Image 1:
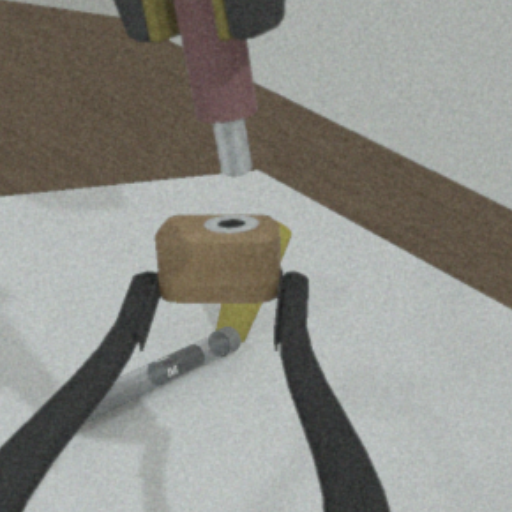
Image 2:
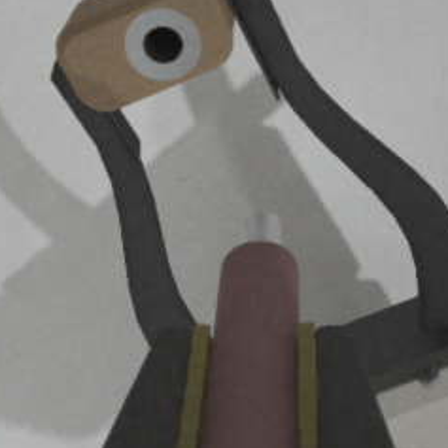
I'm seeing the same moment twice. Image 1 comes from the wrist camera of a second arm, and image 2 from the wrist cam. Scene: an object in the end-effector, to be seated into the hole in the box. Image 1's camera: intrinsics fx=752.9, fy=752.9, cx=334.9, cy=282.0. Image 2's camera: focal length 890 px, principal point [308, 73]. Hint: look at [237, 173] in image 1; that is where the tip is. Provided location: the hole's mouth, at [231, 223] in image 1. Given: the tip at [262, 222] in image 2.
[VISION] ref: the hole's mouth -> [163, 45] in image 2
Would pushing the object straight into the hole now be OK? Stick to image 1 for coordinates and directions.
Not yet. Swing the object's back end 6.4° to the right and 4.1° further from the camera, pivoting on its tip. Move the object 2 mm to the left and 26 mm further from the camera. Then slide it straight in.
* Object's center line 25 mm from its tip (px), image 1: [213, 30]
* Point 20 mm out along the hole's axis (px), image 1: [226, 134]
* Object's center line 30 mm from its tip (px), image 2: [254, 379]
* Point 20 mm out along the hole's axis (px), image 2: [151, 93]
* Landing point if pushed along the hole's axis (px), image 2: [259, 165]
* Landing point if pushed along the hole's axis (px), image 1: [242, 267]
